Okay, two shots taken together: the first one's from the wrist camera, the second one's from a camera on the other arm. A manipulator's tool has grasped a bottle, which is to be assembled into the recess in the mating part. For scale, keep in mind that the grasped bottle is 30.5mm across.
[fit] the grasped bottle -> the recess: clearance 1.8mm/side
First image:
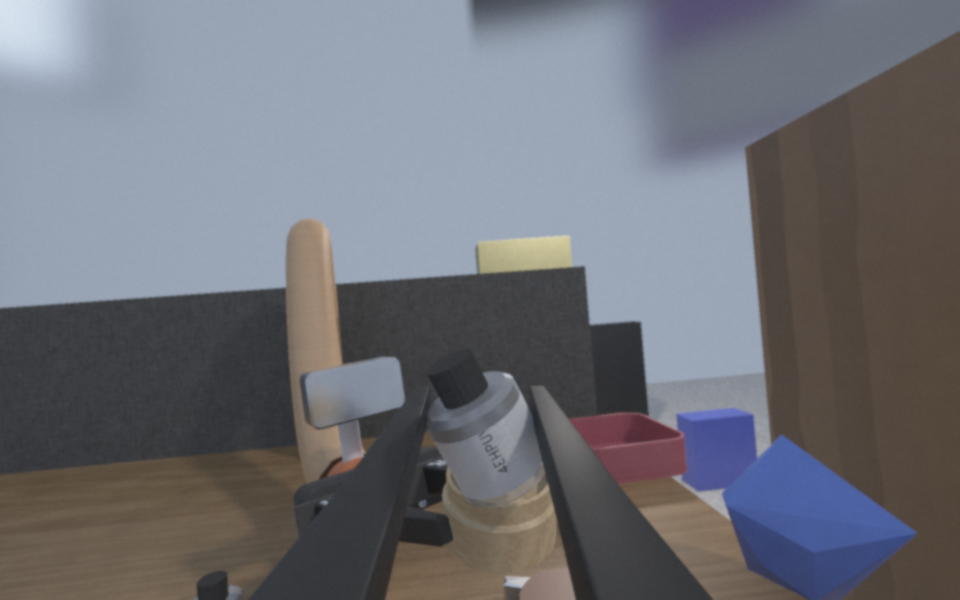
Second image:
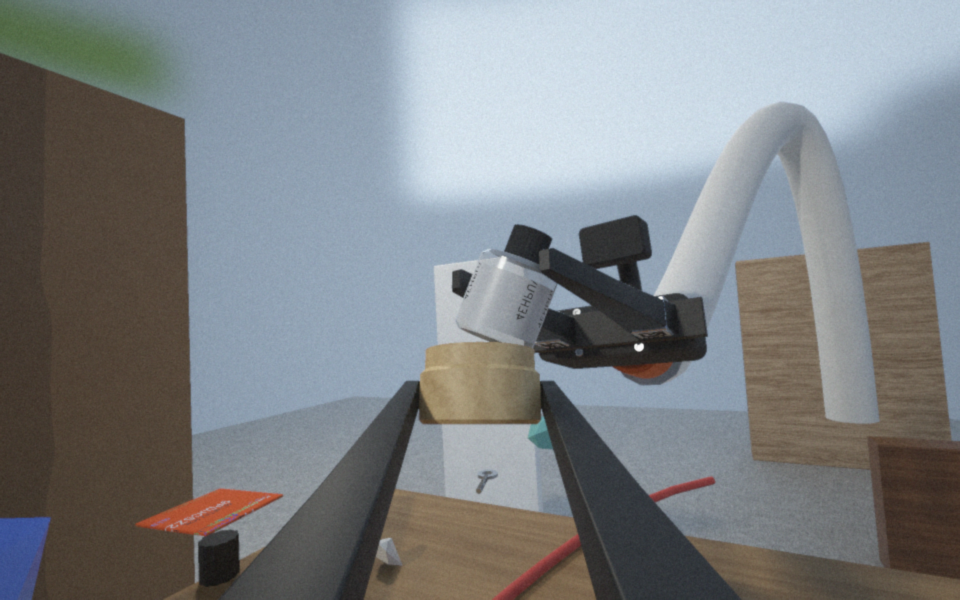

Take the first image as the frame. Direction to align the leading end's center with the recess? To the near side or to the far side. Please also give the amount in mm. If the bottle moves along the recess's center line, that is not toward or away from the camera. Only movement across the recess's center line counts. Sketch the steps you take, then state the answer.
The first image: leading end at x=508, y=475, recess at x=499, y=471
The second image: leading end at x=491, y=340, recess at x=480, y=351
Let g be the gap along the axis, d the offset away from the first image's camera, and s the offset to the right in the first image
s ≈ 3.0 mm
In the first image it looks -1.0 mm out along the axis: 0.84 g + 0.54 d - 0.01 s = -1.0
In the second image it looks 4.2 mm across the axis (right is positive): -0.6 d - 0.8 s = 4.2
Solving: g = 5.9 mm, d = -11.0 mm
Answer: 11.0 mm to the far side
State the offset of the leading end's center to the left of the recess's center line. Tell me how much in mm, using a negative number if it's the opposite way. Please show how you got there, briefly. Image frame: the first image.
Leading end at x=508, y=475, recess at x=499, y=471
Gap along the axis ≈ 5.9 mm
Pushed straight in, it lands at x=508, y=491
Its miss has a component of 9.0 px right
Scale that way ≈ 2.98 px/mm
Offset = 9.0 / 2.98 = 3.0 mm
Answer: -3.0
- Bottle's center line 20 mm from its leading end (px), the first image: x=481, y=423
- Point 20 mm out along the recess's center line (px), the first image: x=500, y=418
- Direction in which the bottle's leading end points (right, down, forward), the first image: [0.44, 0.88, 0.18]
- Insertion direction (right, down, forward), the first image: [0.00, 0.98, 0.20]
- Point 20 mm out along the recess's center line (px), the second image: x=480, y=295
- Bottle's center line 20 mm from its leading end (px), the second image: x=511, y=289
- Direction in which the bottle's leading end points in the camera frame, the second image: [-0.36, 0.93, -0.01]
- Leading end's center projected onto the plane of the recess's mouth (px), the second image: x=491, y=356
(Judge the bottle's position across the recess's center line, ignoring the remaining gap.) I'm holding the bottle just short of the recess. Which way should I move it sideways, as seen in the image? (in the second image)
Left.
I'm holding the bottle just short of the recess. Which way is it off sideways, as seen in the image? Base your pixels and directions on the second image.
Right.
